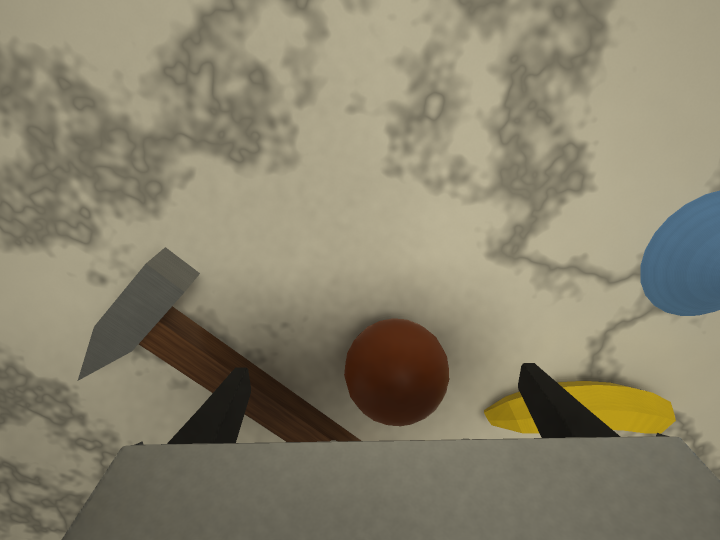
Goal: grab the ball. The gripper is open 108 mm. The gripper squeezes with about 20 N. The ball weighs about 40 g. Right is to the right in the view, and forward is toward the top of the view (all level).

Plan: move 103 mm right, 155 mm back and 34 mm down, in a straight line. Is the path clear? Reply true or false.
true

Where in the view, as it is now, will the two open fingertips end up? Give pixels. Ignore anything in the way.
[453, 539] and [623, 536]

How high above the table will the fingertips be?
20 mm

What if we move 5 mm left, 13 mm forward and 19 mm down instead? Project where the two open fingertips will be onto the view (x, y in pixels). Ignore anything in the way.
[244, 325] and [496, 321]
